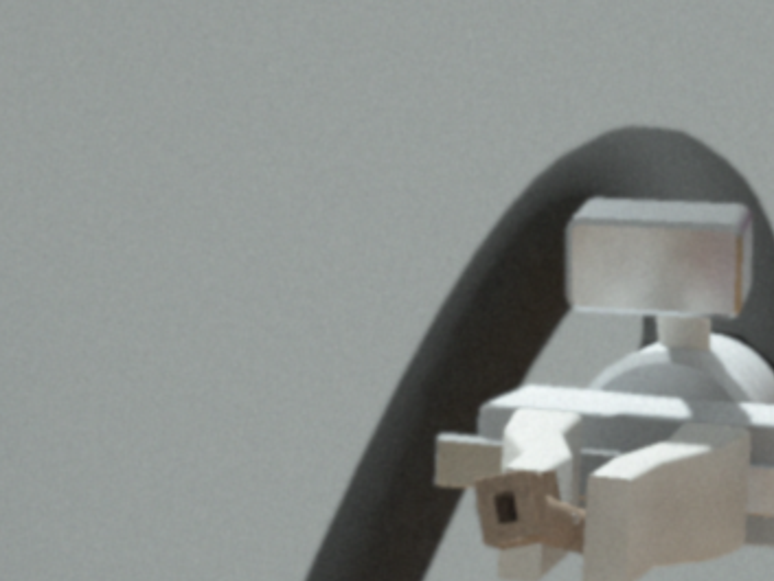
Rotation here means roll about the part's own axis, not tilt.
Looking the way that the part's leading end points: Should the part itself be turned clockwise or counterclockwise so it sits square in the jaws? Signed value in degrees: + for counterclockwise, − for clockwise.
16
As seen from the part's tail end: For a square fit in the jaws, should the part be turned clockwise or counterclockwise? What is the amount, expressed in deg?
counterclockwise, 16°
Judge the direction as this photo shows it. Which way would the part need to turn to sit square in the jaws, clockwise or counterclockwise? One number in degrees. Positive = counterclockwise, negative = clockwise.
-16
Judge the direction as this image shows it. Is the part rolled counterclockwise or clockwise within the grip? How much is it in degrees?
counterclockwise, 16°
